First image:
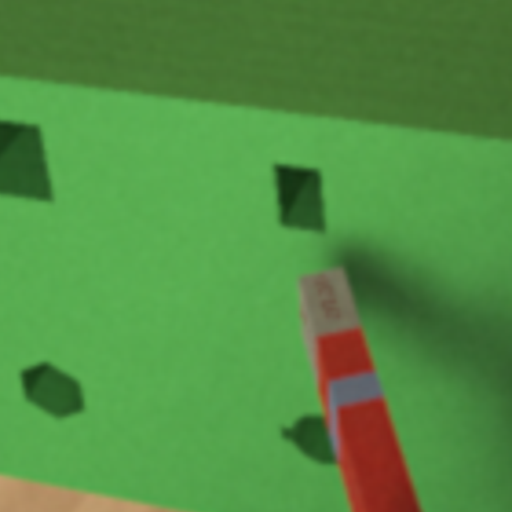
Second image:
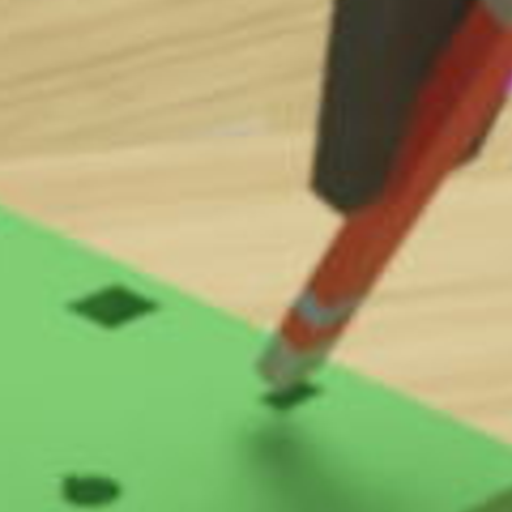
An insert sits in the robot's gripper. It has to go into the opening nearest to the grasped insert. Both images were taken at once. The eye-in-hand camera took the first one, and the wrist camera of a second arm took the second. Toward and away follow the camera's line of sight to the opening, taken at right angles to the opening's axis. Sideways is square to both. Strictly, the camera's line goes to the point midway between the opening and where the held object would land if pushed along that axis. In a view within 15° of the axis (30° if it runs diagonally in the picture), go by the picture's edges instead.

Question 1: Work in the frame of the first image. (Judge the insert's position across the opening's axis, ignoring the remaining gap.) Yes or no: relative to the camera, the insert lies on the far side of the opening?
Yes
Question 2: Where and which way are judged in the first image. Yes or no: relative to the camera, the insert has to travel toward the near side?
Yes
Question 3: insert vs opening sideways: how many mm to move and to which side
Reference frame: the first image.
6.3 mm, left
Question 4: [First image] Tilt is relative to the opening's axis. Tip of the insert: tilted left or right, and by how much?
Left by 29°
